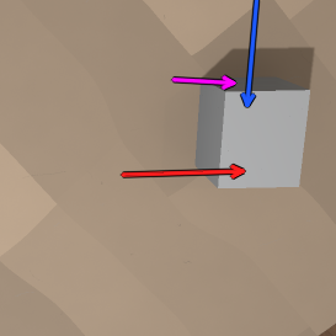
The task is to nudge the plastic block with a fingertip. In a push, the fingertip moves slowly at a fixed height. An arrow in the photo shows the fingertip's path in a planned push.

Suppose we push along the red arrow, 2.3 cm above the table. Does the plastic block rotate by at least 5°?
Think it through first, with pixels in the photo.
The push goes from (123, 174) to (242, 171).
In the photo, it goes mostly right.
The center of mass is at (248, 130).
The push's line passes below the center of mass.
Pushing right, below the center of mass, turns it counterclockwise.
Answer: Yes
